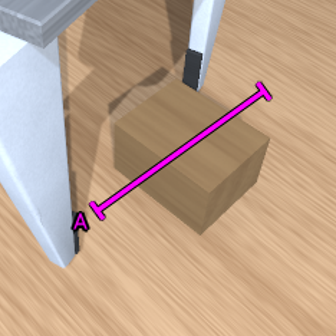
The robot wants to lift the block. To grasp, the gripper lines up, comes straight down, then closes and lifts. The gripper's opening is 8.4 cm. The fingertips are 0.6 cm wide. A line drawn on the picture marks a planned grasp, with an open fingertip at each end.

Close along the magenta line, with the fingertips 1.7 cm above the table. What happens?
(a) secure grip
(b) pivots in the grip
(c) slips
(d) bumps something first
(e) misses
a
